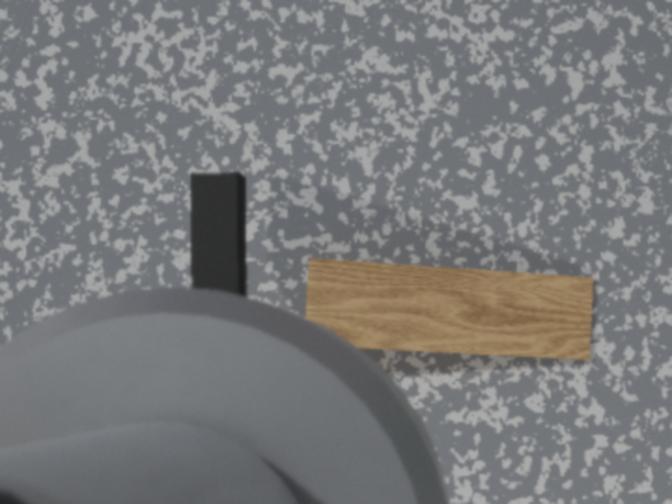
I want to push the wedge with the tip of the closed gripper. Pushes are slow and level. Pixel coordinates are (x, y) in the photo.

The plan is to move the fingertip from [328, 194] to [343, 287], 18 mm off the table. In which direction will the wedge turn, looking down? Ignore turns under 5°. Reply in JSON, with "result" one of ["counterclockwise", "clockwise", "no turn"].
{"result": "counterclockwise"}

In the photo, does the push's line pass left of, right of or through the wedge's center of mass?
Left of it

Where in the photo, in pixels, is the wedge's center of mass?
[415, 308]
